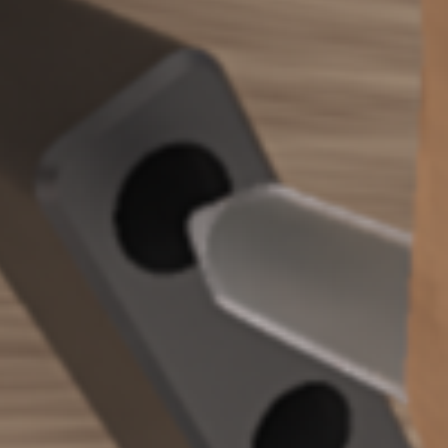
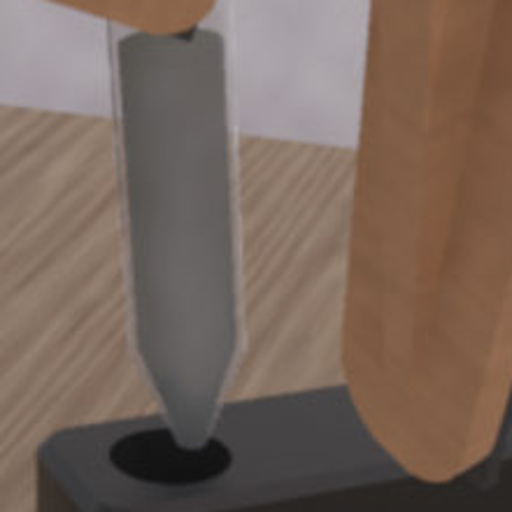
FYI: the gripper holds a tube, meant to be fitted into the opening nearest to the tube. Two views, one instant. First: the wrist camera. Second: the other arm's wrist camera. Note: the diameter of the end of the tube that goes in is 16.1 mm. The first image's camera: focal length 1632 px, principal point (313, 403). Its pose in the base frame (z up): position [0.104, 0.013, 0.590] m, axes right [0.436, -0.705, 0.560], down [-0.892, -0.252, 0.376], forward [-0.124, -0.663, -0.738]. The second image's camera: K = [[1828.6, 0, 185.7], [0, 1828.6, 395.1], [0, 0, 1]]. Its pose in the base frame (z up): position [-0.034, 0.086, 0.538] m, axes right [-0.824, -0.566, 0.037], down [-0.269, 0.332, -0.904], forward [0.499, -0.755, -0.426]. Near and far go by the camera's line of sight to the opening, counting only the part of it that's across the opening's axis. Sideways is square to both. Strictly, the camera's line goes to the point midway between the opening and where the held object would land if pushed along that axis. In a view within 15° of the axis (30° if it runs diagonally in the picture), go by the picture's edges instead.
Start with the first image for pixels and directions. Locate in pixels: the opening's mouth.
(174, 209)
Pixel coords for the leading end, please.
(203, 225)
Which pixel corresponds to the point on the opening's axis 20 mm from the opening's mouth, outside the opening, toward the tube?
(261, 259)
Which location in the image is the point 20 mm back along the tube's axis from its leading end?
(287, 263)
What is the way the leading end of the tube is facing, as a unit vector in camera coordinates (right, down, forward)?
[-0.54, -0.30, 0.78]
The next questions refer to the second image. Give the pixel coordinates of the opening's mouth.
(170, 455)
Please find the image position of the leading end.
(192, 442)
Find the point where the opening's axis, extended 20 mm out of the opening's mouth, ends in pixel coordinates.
(175, 324)
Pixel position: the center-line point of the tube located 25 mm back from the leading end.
(183, 279)
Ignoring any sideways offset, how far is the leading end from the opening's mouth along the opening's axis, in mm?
0 mm
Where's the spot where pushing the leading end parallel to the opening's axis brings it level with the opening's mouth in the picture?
(192, 444)
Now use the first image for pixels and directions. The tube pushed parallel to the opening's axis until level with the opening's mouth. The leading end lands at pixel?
(202, 224)
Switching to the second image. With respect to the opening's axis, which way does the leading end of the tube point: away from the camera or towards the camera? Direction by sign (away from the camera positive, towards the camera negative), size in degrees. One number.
1
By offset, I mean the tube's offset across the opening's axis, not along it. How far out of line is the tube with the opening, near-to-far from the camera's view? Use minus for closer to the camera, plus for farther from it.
+4 mm
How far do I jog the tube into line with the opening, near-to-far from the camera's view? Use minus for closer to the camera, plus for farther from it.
-4 mm
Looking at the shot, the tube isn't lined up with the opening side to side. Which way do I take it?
Left
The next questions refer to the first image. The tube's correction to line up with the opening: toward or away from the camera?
Toward
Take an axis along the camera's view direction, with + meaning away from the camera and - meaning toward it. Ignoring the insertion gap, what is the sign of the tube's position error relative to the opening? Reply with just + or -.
+
